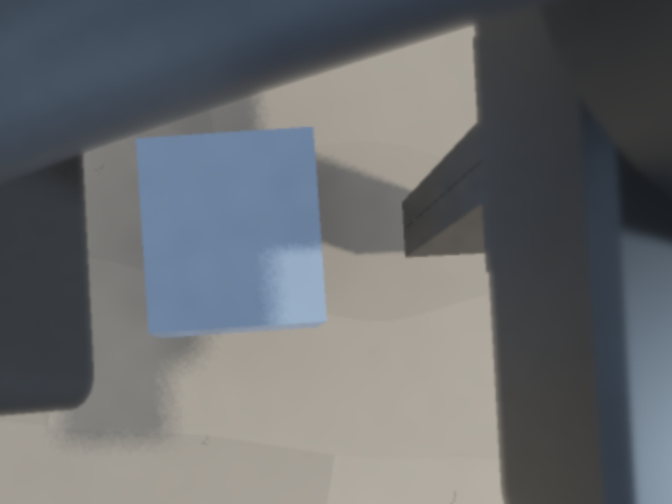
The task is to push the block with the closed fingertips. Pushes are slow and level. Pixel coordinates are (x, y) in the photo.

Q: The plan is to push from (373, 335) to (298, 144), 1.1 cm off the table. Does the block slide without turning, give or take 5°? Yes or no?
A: No
